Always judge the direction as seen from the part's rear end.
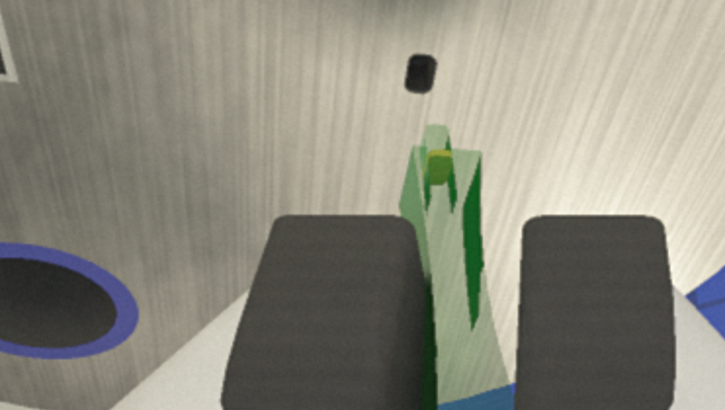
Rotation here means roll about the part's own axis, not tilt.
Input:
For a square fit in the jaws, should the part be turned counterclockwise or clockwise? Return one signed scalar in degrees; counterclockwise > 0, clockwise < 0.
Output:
18
